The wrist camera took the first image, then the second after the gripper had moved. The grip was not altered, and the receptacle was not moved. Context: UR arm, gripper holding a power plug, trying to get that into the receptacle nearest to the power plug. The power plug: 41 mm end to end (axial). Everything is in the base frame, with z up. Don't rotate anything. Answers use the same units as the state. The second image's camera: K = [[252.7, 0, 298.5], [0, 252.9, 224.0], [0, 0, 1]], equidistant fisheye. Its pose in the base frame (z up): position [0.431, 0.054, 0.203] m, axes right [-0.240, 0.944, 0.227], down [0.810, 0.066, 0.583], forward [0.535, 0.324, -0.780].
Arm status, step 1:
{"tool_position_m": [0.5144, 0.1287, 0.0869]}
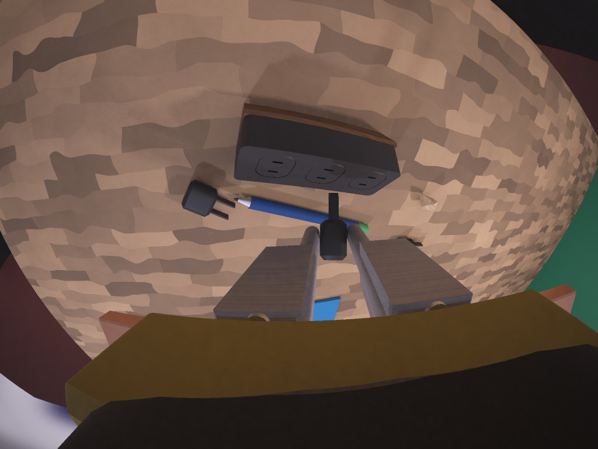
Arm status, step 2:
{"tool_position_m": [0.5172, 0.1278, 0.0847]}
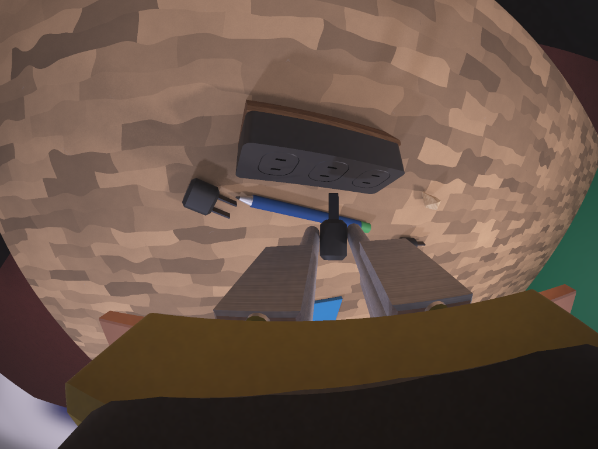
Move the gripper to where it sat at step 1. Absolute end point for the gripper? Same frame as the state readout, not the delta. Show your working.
Now at [0.5172, 0.1278, 0.0847]
Move by [-0.0028, 0.0009, 0.0022]
x: 0.5172 - 0.0028 = 0.5144
y: 0.1278 + 0.0009 = 0.1287
z: 0.0847 + 0.0022 = 0.0869
Answer: [0.5144, 0.1287, 0.0869]
